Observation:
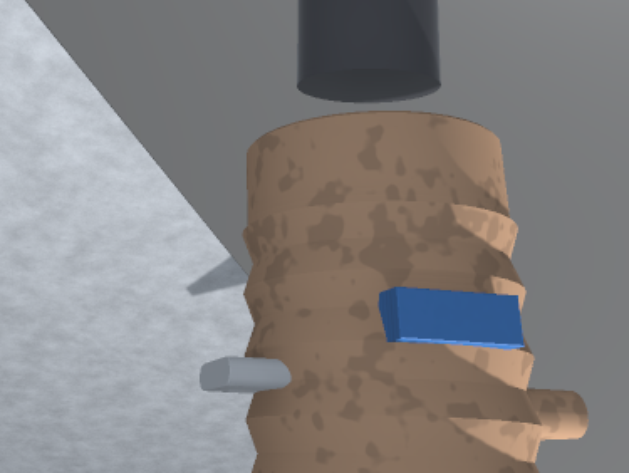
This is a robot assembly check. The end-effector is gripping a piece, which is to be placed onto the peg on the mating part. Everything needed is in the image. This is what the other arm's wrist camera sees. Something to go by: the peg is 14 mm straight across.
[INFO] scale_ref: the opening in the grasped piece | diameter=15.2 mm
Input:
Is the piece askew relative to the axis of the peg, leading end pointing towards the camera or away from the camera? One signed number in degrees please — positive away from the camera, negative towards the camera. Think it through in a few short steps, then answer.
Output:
If it were straight, the piece would be seen about 79° from end-on
It's seen about 72° from end-on
Its back end leans 79 - 72 = 7° towards the camera, so its leading end points away from the camera
Answer: +7
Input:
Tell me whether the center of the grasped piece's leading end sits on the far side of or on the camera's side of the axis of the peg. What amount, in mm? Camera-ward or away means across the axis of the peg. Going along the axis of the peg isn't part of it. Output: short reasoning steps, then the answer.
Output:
Leading end at (369, 151), peg at (367, 86)
Gap along the axis ≈ 7.2 mm
Pushed straight on, it lands at (368, 79)
Its miss has a component of 7.7 px towards the camera
Scale that way ≈ 2.52 px/mm
Offset = 7.7 / 2.52 = 3.1 mm
Answer: 3.1 mm to the camera's side
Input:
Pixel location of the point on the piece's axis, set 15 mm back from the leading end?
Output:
(380, 310)
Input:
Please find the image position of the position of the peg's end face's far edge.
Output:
(367, 102)
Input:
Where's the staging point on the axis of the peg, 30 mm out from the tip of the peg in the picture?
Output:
(371, 398)
